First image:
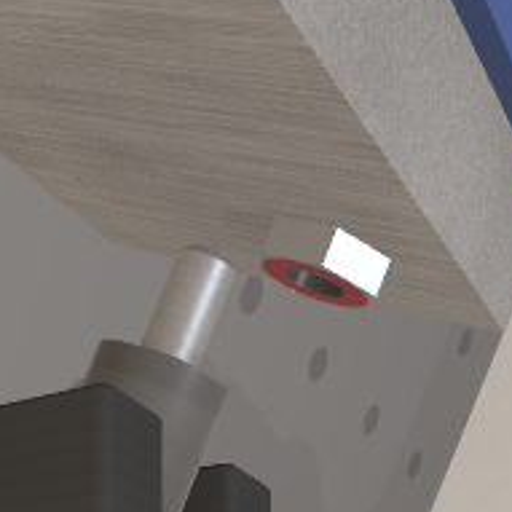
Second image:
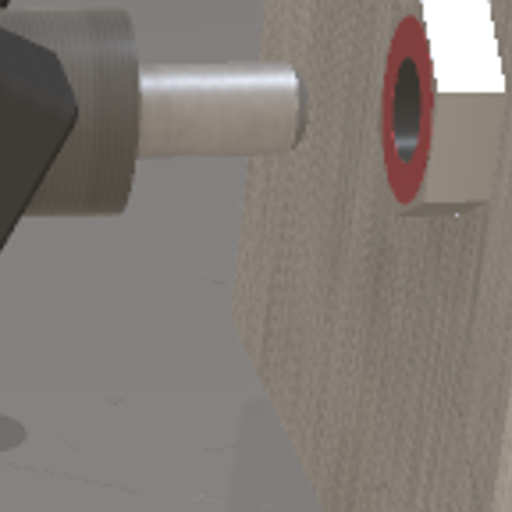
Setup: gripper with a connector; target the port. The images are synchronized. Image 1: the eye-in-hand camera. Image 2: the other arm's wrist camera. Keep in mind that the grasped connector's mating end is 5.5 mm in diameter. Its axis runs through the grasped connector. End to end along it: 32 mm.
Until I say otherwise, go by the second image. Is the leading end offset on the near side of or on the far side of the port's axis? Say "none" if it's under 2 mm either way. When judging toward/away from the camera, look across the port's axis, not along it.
Far side
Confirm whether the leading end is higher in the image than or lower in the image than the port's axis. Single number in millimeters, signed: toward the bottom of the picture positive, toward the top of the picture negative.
0
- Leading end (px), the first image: (210, 254)
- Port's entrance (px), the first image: (314, 283)
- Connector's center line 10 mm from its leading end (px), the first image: (168, 357)
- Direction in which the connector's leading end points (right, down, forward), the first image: [0.38, -0.92, 0.06]
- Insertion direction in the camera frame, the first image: [0.38, -0.92, 0.05]
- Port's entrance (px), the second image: (407, 110)
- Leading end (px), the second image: (300, 108)
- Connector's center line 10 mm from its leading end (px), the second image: (135, 111)
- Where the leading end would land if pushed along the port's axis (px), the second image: (351, 107)
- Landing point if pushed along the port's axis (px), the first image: (223, 222)
